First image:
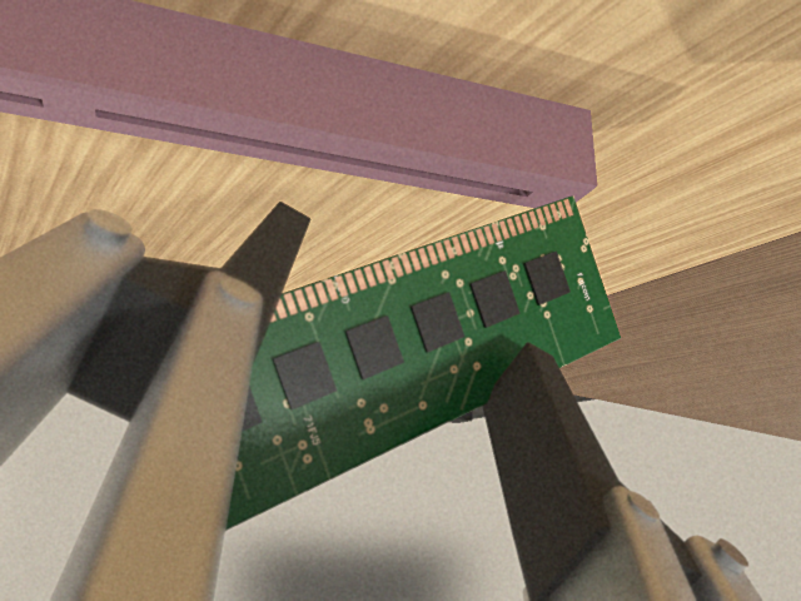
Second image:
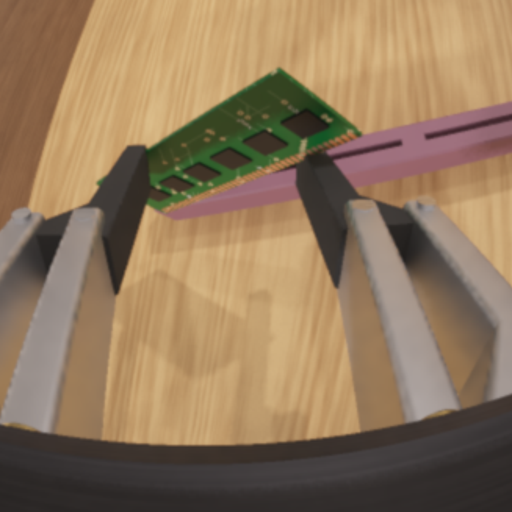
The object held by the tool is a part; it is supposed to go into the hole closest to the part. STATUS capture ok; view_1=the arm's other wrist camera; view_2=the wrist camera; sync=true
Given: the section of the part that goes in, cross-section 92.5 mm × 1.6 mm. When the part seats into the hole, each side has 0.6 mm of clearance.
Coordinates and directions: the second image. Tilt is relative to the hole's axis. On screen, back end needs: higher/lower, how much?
Lower, 10°

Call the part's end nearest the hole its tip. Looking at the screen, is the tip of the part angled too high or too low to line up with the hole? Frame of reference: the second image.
Too low

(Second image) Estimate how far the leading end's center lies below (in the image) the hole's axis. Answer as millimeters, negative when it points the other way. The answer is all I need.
+12.5

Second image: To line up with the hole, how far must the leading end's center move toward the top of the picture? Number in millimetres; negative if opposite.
+12.5

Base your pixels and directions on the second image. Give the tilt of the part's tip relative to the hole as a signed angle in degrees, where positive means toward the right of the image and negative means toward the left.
+26°

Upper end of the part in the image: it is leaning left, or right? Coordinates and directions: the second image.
left

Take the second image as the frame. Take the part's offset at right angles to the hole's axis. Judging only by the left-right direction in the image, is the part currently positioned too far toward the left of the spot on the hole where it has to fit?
Yes

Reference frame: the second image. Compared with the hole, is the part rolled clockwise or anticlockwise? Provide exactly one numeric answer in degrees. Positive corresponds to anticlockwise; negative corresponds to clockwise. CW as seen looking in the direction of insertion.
-4

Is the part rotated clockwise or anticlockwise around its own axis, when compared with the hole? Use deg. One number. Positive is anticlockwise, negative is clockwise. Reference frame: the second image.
-4

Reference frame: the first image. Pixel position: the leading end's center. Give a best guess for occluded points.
(392, 256)

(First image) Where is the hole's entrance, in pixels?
(335, 158)

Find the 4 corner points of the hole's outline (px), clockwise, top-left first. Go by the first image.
(102, 110), (528, 191), (522, 196), (103, 118)

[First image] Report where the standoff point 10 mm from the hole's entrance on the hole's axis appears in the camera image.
(333, 200)

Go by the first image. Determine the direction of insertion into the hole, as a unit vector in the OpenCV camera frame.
[0.01, -0.95, 0.32]

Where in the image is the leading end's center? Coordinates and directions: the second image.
(243, 182)

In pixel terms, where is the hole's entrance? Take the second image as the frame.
(284, 167)

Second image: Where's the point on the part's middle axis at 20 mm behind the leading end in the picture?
(196, 158)

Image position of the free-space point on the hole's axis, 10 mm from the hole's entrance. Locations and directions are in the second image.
(277, 159)

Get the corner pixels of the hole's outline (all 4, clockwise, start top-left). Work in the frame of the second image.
(181, 185), (398, 139), (399, 146), (181, 191)

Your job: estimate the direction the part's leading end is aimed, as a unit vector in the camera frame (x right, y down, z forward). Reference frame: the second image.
[0.75, 0.40, 0.53]

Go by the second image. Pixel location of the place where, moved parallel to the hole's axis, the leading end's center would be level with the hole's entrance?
(266, 200)

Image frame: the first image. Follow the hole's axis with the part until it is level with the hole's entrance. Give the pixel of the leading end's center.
(394, 137)

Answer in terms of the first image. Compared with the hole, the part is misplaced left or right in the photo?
Right

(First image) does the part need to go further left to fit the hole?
yes
